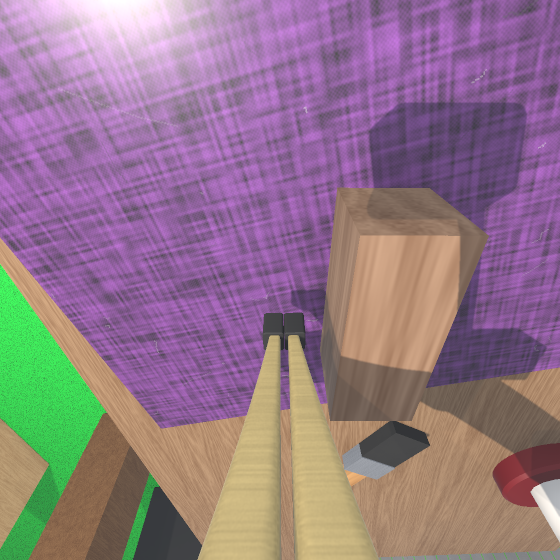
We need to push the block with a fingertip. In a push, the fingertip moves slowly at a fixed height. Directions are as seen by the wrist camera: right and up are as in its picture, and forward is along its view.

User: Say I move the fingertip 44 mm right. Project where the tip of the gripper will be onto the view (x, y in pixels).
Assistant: (369, 320)

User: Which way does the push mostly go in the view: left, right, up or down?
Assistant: right

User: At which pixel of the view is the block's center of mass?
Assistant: (376, 311)

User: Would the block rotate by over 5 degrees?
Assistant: No

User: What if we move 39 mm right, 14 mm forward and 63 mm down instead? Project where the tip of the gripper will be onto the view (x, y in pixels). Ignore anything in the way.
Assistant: (353, 429)

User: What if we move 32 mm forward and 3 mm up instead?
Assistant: (283, 309)

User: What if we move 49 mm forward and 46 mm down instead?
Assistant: (282, 379)

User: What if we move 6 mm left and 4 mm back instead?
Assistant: (271, 322)

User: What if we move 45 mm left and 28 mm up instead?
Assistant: (197, 265)

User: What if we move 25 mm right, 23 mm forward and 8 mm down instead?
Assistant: (325, 329)
